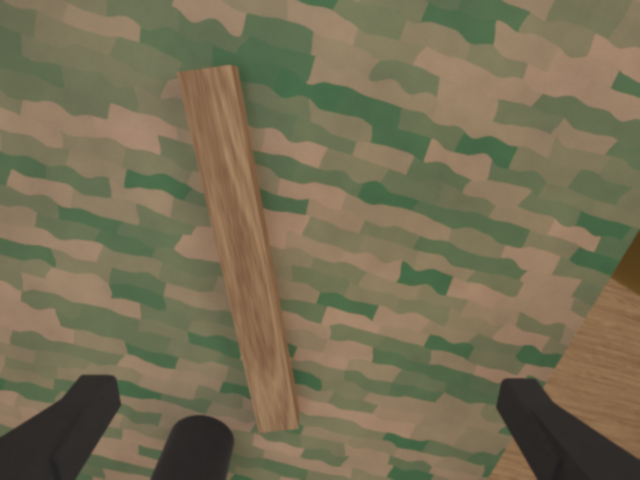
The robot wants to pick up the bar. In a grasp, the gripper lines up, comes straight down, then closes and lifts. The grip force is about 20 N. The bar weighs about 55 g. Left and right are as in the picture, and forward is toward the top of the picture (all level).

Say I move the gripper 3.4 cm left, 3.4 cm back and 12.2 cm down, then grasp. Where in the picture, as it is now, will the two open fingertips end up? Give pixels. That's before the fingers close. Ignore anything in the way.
[166, 292] and [341, 294]

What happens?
It's held firmly, and lifts cleanly.

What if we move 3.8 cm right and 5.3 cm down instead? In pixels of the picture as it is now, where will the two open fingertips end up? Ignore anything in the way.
[279, 295] and [536, 298]

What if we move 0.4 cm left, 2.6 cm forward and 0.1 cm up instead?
[82, 305] and [497, 310]

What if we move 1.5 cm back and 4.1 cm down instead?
[176, 346] and [445, 349]

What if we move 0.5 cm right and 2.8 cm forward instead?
[122, 295] and [537, 300]

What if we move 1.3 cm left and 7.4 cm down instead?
[166, 272] and [397, 275]

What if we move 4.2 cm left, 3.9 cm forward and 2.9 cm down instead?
[1, 219] and [340, 224]

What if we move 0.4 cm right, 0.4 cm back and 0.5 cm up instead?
[129, 414] and [518, 417]
